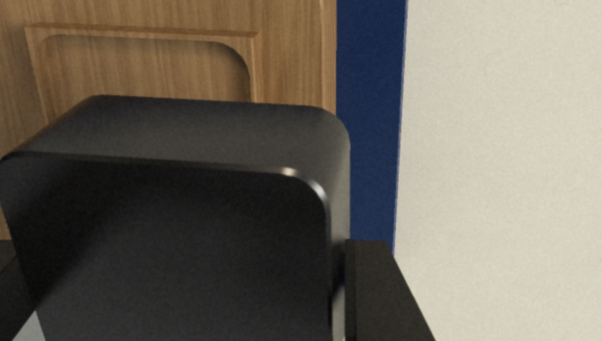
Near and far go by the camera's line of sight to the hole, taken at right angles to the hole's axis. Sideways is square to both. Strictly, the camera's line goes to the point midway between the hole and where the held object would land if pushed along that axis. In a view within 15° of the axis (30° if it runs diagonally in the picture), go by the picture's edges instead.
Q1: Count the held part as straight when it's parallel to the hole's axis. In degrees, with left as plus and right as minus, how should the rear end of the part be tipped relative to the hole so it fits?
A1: +1.9°
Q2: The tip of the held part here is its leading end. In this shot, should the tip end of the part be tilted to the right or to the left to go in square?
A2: It should be tilted to the right.
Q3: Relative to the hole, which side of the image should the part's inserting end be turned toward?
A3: Right
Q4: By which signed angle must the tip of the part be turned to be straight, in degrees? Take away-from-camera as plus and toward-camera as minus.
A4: +2.3°
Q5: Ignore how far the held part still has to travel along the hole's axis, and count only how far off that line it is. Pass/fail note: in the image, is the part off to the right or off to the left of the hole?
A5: Off to the right
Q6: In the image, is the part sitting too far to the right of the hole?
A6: Yes
